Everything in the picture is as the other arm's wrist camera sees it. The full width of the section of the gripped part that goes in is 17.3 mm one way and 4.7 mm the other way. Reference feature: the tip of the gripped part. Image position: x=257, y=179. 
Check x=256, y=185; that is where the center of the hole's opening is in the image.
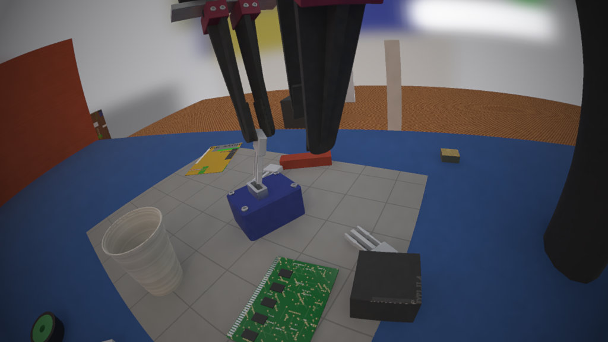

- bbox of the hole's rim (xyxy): [249, 180, 263, 190]
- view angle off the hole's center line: 60 deg
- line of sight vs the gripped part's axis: 58 deg
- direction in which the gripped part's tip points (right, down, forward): [-0.14, 0.86, 0.49]
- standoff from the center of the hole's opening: 1.5 mm
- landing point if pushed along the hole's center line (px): x=257, y=180
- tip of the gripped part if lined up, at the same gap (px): x=256, y=184
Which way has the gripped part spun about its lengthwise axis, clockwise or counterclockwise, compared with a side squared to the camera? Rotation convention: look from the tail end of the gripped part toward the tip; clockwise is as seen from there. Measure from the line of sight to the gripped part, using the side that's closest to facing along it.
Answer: counterclockwise
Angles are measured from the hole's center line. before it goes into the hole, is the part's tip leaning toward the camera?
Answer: no
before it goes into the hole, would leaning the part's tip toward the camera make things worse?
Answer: no
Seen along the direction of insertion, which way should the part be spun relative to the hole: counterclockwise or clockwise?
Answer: It should be spun counterclockwise.
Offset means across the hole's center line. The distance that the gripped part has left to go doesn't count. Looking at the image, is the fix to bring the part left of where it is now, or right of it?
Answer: The fix is to bring it left.
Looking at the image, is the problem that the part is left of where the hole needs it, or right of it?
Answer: It's right of it.
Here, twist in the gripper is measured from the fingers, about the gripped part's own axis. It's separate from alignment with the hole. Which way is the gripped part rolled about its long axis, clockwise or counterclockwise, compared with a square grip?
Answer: clockwise
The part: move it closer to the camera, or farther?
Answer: Closer
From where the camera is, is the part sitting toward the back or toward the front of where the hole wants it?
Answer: back
